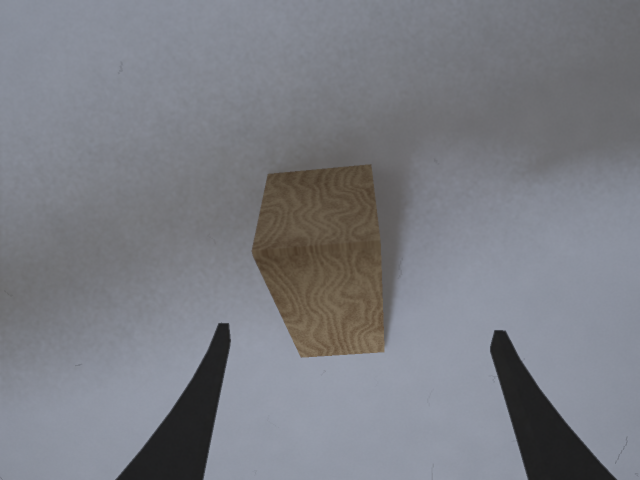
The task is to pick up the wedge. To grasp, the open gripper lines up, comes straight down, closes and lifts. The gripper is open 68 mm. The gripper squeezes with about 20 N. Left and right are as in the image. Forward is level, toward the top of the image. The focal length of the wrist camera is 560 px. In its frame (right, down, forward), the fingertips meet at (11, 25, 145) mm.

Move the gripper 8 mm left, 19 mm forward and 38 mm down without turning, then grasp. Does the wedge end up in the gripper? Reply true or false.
false
